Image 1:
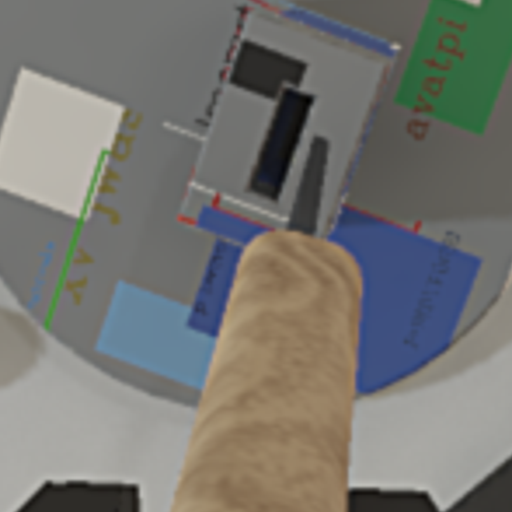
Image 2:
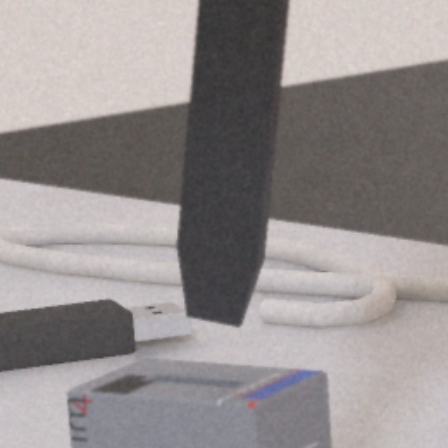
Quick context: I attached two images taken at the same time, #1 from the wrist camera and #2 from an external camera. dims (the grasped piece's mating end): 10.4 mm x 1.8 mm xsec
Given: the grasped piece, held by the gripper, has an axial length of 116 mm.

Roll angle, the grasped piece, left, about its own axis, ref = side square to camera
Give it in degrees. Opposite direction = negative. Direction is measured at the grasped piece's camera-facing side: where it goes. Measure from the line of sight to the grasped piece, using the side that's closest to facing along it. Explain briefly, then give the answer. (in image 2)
Across its tip, its midline runs from (188, 316) to (239, 326)
Square to the camera, that would run from (184, 318) to (243, 324)
So it's rolled about 27° left
Final answer: 27

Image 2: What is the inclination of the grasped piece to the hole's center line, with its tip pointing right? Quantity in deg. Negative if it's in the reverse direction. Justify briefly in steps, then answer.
Tip at (213, 321)
30 mm back along its center line: (238, 58)
If it were straight, that would be at (195, 58)
The difference has a component of 42.4 px right
At about 9.0 px/mm, that's 42.4 / 9.0 = 4.7 mm
Its rear end leans asin(4.7 / 30) = 9° that way, so its tip points left
Final answer: -9

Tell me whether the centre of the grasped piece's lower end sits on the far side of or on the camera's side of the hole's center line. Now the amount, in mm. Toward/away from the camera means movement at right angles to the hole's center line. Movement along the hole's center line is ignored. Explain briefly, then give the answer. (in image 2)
Tip at (213, 321), hole at (197, 379)
Gap along the axis ≈ 5.8 mm
Pushed straight in, it lands at (217, 371)
Its miss has a component of 6.9 px away from the camera
Scale that way ≈ 2.03 px/mm
Offset = 6.9 / 2.03 = 3.4 mm
Final answer: 3.4 mm to the far side

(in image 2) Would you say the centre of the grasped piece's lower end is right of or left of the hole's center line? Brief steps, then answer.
Tip at (213, 321), hole at (197, 379)
Gap along the axis ≈ 5.8 mm
Pushed straight in, it lands at (217, 371)
Its miss has a component of 20.9 px right
Scale that way ≈ 8.8 px/mm
Offset = 20.9 / 8.8 = 2.4 mm
Final answer: Right
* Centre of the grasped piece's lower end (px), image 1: (311, 165)
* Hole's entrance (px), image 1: (281, 144)
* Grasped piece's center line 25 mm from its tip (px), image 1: (298, 237)
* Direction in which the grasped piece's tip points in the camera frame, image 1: [0.01, -0.39, 0.92]
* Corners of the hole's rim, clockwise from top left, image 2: (143, 379), (160, 372), (251, 379), (234, 387)
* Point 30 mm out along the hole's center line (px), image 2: (178, 115)
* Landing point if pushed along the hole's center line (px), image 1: (315, 159)
